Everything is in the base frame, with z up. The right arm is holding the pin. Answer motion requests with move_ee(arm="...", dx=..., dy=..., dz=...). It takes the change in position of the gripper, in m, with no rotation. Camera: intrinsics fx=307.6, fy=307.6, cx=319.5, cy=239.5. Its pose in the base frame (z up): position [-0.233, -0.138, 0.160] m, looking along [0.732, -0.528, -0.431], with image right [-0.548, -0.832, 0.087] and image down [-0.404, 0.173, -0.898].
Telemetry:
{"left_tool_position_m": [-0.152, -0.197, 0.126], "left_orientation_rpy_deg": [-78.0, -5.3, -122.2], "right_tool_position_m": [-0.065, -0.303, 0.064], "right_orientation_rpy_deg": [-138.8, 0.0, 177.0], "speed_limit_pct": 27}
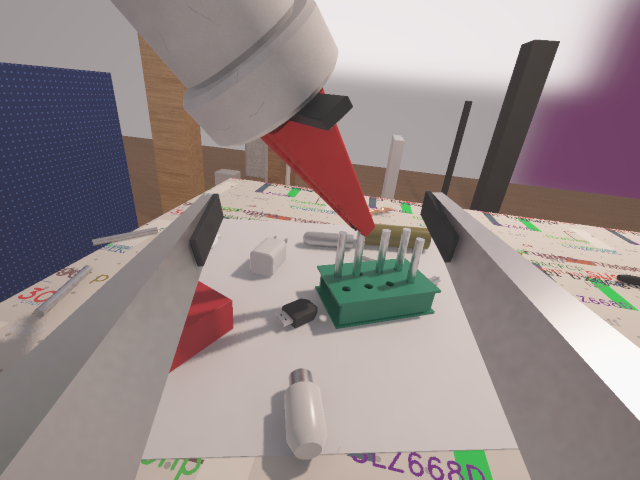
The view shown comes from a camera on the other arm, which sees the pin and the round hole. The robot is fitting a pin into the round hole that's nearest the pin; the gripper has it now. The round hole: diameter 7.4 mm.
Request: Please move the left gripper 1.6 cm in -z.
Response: move_ee(arm="left", dx=0.000, dy=0.000, dz=-0.016)
